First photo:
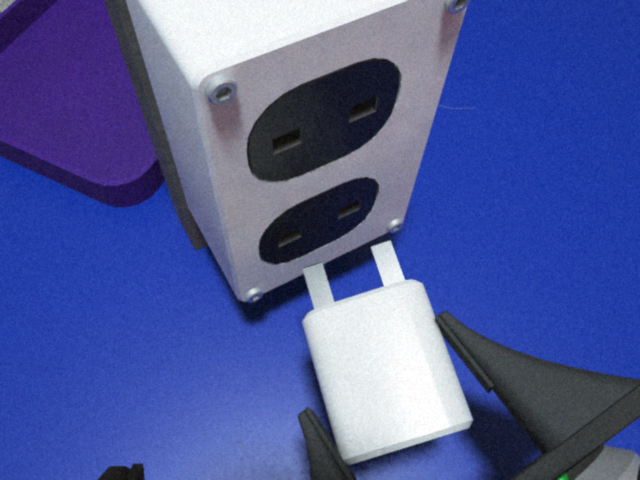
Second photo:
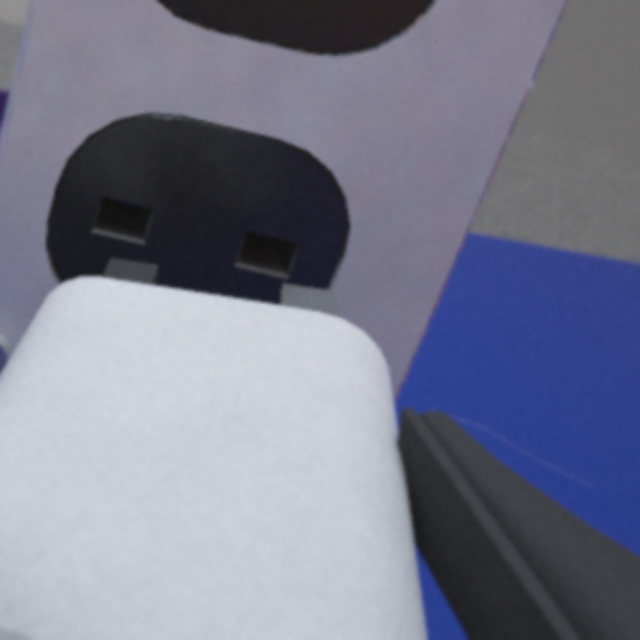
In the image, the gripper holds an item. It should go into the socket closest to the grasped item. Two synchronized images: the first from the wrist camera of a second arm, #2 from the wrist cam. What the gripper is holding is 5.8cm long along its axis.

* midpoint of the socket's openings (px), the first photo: (320, 223)
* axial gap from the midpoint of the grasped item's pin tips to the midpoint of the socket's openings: 14.0 mm
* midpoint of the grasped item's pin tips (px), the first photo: (346, 255)
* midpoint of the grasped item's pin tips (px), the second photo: (218, 285)
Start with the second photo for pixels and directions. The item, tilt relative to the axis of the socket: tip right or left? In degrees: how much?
right, 15 degrees
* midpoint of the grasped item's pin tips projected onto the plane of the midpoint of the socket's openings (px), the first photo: (324, 221)
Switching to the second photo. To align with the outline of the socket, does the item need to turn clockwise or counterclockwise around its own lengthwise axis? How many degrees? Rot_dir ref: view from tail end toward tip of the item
clockwise, 13 degrees
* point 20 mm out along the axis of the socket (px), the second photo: (214, 307)
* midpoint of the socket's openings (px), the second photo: (195, 237)
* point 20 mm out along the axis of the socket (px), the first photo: (352, 272)
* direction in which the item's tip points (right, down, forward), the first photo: [-0.28, -0.89, 0.36]
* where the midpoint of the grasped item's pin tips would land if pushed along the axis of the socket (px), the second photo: (204, 239)
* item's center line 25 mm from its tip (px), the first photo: (371, 331)
